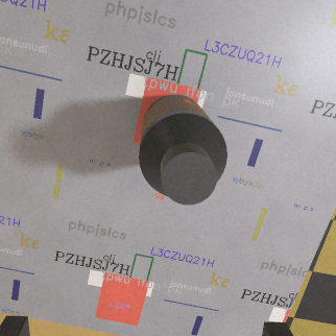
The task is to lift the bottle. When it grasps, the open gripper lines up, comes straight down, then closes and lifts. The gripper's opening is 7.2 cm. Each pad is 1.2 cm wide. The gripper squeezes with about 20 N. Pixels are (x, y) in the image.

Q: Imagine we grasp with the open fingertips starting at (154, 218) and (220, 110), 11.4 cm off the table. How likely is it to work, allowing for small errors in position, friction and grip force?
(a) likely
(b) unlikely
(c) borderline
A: a
